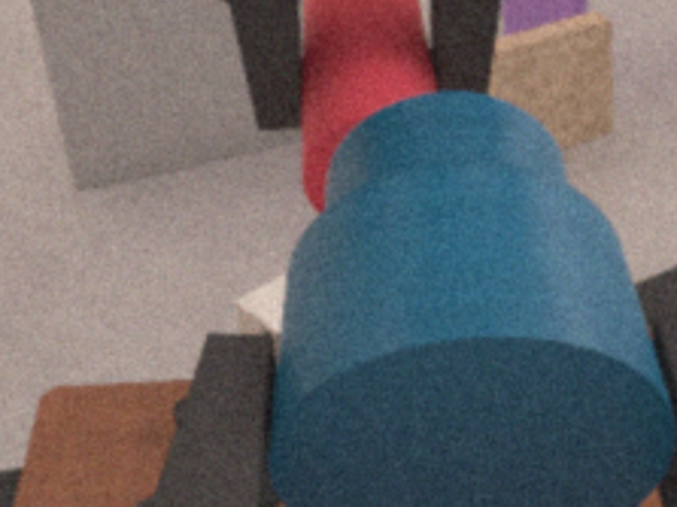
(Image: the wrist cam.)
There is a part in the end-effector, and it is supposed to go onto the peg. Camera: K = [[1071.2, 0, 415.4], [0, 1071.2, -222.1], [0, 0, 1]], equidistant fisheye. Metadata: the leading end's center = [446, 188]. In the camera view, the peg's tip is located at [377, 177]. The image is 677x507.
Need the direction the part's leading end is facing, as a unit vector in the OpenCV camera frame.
[-0.04, -0.28, 0.96]

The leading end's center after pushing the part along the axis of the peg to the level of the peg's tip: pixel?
[438, 149]

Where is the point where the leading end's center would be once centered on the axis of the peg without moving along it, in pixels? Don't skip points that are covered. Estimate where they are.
[381, 217]

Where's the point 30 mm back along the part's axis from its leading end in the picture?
[468, 410]

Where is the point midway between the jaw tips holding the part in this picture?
[464, 382]

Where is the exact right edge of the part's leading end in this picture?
[565, 173]

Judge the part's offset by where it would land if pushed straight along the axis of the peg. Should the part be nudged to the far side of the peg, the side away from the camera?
Yes

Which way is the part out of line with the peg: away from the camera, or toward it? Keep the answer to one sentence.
It is out of line toward the camera.

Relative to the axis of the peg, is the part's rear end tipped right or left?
Left

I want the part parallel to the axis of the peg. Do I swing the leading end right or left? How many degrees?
Left, 3 degrees

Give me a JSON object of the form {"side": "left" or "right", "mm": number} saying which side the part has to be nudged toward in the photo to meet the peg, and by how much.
{"side": "left", "mm": 7.0}

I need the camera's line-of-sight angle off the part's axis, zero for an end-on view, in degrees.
39 degrees

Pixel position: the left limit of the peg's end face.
[302, 186]

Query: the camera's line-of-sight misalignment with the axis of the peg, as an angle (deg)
38 degrees

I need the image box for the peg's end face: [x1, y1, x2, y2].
[301, 117, 451, 233]
